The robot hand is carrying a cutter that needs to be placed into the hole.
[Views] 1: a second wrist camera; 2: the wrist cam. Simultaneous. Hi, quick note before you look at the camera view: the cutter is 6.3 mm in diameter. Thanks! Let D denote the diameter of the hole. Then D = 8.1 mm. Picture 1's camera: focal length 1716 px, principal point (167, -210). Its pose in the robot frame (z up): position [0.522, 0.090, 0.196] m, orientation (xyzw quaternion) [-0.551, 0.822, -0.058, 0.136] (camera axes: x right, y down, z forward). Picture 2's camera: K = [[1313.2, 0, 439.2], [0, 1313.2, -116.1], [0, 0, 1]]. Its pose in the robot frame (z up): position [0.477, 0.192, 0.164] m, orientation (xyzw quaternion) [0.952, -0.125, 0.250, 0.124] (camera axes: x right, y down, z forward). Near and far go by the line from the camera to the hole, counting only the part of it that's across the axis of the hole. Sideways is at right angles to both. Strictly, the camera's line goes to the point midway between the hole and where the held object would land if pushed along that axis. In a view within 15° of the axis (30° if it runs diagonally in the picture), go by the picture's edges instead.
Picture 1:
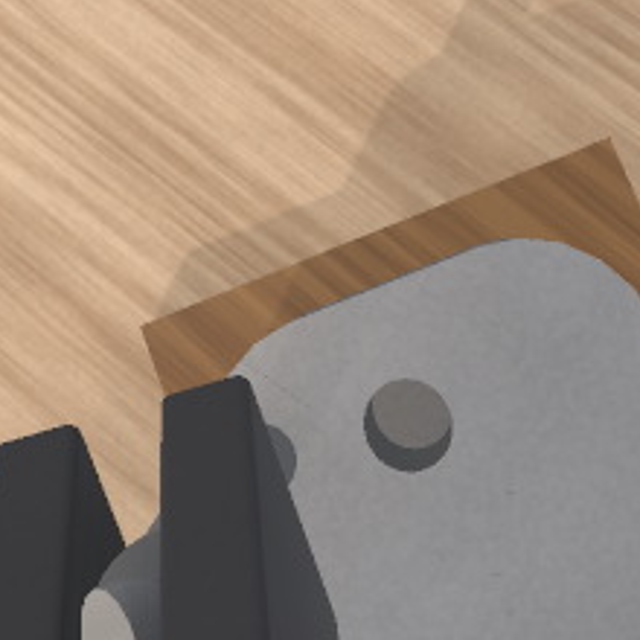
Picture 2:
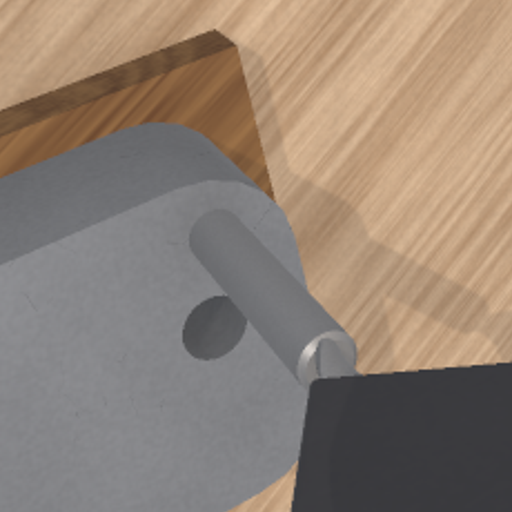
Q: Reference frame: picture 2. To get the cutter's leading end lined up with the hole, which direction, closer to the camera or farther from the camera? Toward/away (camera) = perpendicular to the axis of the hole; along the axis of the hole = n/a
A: Farther
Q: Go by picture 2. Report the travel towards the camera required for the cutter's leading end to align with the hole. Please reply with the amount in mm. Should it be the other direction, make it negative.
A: -11.6
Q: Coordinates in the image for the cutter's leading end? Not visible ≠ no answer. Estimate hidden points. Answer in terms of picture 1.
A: (262, 459)
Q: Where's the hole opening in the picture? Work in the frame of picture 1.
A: (408, 425)
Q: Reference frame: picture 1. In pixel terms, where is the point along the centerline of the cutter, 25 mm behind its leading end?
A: (226, 505)
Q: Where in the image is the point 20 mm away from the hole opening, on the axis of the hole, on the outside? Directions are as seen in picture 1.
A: (401, 452)
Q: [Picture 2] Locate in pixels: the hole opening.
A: (215, 327)
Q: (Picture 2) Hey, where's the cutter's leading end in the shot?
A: (213, 233)
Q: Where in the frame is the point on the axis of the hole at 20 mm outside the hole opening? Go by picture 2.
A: (283, 415)
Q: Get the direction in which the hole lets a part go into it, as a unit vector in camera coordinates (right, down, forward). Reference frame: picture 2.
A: [-0.51, -0.17, 0.84]
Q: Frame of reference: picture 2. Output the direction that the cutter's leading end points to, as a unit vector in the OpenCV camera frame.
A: [-0.50, -0.17, 0.85]
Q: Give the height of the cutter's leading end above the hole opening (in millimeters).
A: 2.5
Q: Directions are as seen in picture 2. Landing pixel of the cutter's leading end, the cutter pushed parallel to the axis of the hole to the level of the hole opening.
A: (205, 224)
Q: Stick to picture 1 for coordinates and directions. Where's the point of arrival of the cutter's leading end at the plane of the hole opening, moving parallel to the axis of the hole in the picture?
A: (265, 455)
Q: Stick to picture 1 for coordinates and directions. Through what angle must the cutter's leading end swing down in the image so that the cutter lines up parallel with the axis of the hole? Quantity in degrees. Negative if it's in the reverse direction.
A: 1
